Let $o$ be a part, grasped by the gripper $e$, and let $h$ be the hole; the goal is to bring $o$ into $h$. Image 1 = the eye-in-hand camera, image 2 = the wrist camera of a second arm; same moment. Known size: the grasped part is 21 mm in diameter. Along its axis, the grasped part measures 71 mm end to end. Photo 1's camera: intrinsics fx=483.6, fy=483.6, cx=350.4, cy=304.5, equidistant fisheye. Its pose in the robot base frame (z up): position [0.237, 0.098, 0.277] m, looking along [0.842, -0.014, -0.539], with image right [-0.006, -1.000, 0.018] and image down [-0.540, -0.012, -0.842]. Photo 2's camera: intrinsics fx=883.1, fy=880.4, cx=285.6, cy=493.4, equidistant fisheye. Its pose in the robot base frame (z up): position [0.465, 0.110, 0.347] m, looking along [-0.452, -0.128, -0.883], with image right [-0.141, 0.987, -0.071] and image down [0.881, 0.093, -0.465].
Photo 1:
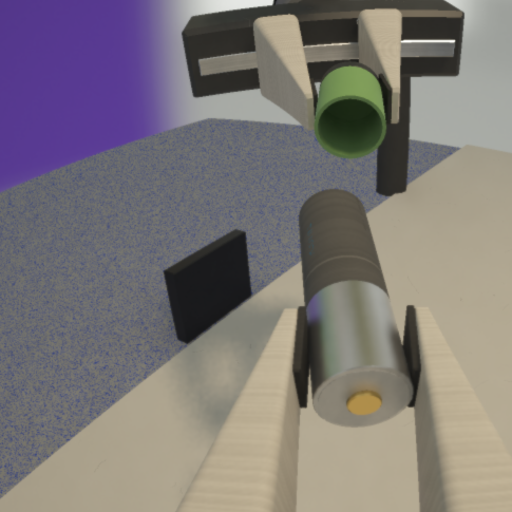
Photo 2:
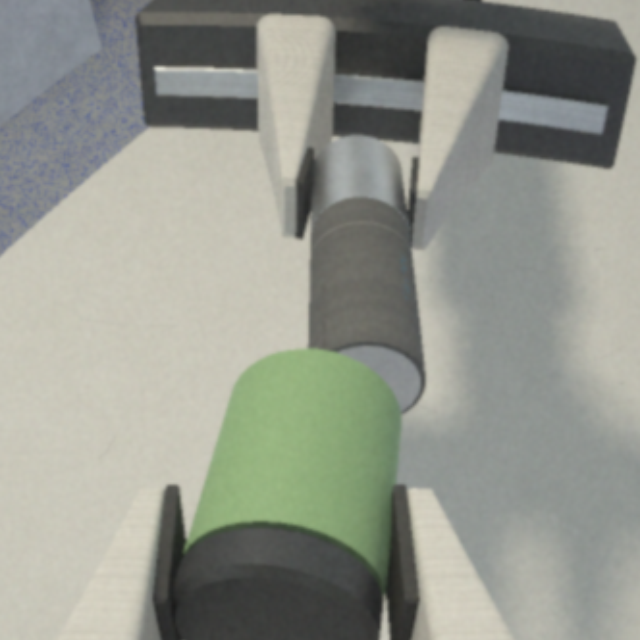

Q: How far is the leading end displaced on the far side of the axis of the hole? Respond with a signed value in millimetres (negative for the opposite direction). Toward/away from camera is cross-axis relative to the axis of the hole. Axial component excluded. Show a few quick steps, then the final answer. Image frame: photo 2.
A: Photo 2: leading end at (366, 385), hole at (314, 417)
Photo 1: leading end at (332, 217), hole at (350, 128)
Let g be the gap along the axis, d the offset away from photo 2's camera, and s the offset to the right in photo 2
s ≈ 7.2 mm
In photo 2 it looks 7.3 mm out along the axis: 0.69 g - 0.73 d + 0.03 s = 7.3
In photo 1 it looks 27.9 mm out along the axis: 0.44 g + 0.89 d + 0.08 s = 27.9
Solving: g = 28.1 mm, d = 16.8 mm
=> 16.8
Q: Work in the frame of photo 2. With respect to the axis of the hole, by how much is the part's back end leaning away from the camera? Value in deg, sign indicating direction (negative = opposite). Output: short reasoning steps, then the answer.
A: Leading end at (366, 385)
50 mm back along its center line: (359, 221)
If it were straight, that would be at (386, 239)
The difference has a component of 14.9 px nearer to the camera
At about 3.89 px/mm, that's 14.9 / 3.89 = 3.8 mm
Its back end leans asin(3.8 / 50) = 4° that way, so its leading end points further from the camera
=> -4
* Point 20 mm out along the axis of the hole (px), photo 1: (350, 157)
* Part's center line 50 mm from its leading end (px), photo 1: (351, 331)
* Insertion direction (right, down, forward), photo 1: [0.00, -0.74, 0.68]
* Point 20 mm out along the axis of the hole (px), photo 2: (331, 331)
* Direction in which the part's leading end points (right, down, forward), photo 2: [-0.03, 0.80, -0.60]
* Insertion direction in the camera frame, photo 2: [-0.15, 0.73, -0.66]
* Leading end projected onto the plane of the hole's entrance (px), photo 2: (350, 503)
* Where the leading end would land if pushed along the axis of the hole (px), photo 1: (334, 171)
